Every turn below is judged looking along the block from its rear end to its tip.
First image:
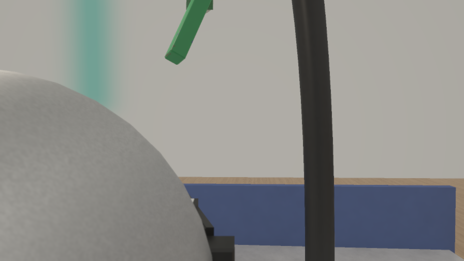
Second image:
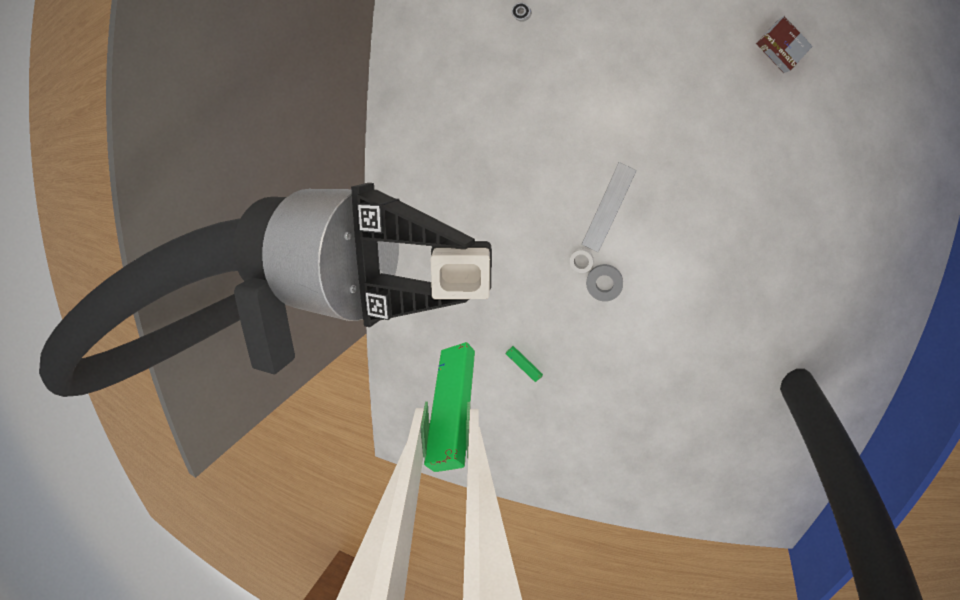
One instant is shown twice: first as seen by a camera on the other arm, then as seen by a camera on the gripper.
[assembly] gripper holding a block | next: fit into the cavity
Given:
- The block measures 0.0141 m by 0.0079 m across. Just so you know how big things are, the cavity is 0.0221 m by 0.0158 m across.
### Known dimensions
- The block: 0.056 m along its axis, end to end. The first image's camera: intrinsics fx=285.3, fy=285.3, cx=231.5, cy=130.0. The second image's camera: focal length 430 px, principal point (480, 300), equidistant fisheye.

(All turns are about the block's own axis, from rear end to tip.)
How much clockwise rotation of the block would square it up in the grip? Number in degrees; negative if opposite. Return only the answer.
29.7
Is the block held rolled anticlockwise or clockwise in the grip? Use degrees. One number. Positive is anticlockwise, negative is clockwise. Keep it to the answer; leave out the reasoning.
29.7
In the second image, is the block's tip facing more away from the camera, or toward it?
away
